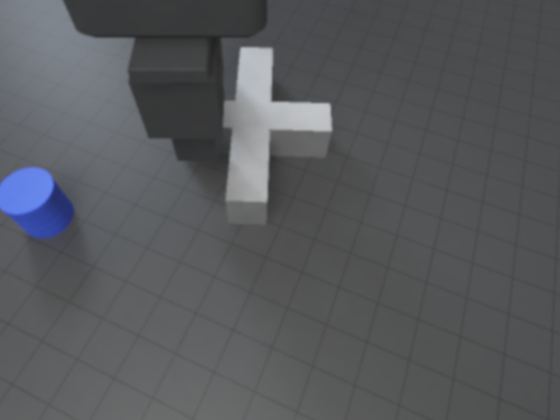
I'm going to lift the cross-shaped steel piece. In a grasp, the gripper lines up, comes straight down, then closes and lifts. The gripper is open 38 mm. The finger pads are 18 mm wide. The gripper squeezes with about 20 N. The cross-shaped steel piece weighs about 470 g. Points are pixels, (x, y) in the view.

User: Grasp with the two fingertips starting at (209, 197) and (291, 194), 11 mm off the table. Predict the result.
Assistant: It's held firmly, and lifts cleanly.
